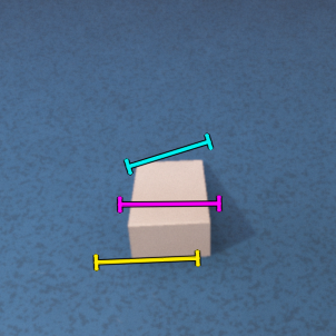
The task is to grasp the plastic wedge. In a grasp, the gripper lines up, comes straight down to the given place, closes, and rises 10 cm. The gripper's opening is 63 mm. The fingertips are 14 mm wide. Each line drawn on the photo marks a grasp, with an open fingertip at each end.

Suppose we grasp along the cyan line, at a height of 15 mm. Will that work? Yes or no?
No
